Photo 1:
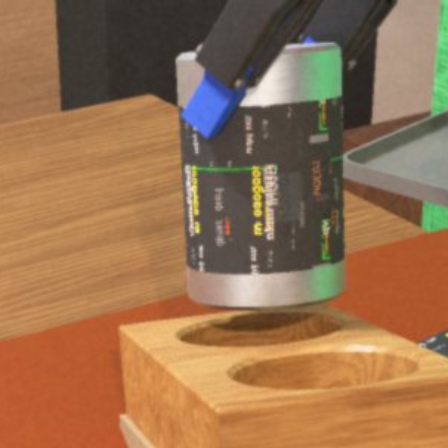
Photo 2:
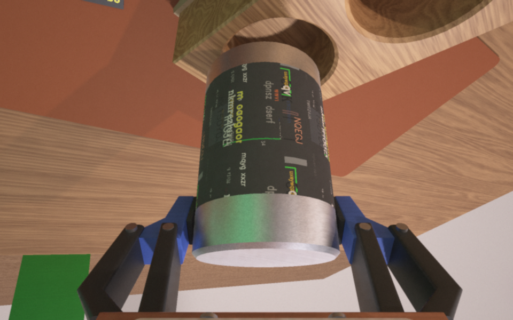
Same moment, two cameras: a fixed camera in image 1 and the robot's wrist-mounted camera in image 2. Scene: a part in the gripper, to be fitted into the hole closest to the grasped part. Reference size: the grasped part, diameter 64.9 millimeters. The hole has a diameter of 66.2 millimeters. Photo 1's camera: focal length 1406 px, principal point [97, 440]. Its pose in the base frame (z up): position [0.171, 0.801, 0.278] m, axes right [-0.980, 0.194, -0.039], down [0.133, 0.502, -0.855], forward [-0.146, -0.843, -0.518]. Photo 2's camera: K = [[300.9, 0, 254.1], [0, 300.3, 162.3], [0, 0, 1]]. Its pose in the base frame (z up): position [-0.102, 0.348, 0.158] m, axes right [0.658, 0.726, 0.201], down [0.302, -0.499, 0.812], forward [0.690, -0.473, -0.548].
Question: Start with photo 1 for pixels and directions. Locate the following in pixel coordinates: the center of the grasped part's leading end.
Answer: [266, 295]
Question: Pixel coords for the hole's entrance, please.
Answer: [259, 328]
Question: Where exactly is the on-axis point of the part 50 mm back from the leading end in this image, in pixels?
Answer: [262, 174]
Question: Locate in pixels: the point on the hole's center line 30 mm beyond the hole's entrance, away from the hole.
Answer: [255, 256]
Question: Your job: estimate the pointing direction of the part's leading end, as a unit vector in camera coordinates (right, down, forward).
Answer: [0.07, 0.96, 0.29]
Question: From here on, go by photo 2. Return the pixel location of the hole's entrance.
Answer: [278, 65]
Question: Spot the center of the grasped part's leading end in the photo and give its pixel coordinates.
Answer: [262, 82]
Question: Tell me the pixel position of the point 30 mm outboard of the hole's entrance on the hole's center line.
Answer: [279, 108]
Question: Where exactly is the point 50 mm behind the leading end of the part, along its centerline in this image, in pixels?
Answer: [264, 159]
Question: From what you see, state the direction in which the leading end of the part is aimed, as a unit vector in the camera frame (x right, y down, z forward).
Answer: [0.00, -0.91, 0.42]
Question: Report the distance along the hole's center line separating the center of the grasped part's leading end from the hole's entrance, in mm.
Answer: 12 mm
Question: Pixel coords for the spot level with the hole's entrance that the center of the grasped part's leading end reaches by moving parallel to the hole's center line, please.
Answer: [262, 66]
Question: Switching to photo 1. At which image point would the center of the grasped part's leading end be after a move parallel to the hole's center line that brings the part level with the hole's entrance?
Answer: [268, 324]
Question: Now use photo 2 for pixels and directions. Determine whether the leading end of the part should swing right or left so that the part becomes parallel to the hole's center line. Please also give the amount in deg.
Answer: right, 0.8°
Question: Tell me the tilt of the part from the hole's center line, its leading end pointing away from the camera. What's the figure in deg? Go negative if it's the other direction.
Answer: 1.9
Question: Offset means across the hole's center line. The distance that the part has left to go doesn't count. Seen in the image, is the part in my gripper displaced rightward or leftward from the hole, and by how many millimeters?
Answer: Leftward, 9 mm
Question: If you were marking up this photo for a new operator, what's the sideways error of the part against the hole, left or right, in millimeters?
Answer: Left, 9 mm
